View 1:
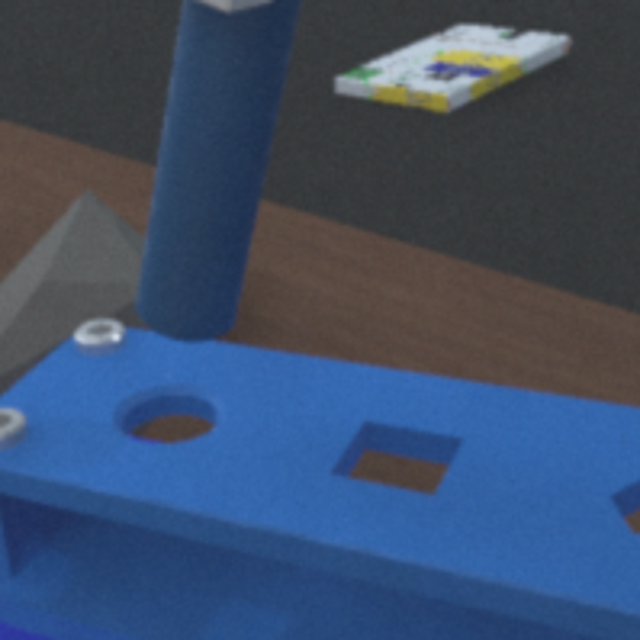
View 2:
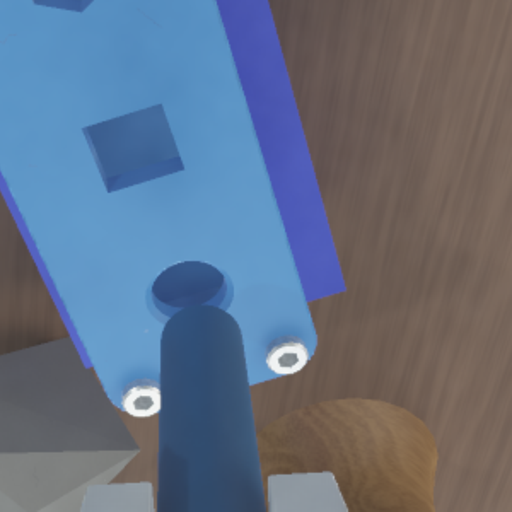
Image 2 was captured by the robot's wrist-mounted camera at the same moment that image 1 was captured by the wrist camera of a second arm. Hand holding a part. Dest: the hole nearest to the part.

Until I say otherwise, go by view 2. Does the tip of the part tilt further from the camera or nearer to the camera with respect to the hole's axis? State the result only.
further
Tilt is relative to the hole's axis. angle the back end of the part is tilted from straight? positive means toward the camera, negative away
+14°
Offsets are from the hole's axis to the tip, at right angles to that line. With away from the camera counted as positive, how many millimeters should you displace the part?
3.9 mm
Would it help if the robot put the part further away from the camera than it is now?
Yes
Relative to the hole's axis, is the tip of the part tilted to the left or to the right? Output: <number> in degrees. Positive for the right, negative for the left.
+4
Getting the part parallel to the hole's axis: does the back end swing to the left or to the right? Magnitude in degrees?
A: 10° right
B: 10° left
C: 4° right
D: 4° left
C
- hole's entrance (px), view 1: (169, 412)
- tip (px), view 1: (183, 319)
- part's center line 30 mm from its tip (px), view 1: (229, 67)
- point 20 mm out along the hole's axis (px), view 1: (153, 259)
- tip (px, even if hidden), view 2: (201, 338)
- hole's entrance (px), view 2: (189, 295)
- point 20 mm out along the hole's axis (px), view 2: (207, 393)
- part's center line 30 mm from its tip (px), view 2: (209, 477)
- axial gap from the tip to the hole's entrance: 13.6 mm
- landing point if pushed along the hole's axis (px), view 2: (189, 274)
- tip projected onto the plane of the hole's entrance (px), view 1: (194, 423)
